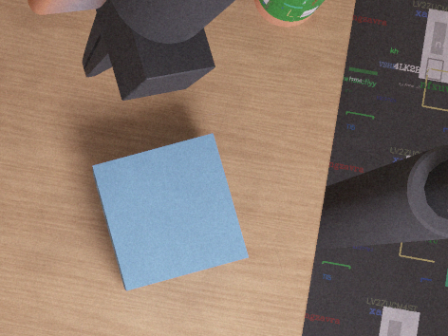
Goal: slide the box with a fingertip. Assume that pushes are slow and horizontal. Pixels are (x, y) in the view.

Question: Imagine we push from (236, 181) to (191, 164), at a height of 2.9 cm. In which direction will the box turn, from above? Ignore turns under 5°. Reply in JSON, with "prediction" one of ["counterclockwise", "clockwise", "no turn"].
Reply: {"prediction": "counterclockwise"}

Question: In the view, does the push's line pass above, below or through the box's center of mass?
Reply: Above it

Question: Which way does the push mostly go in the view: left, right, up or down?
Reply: left
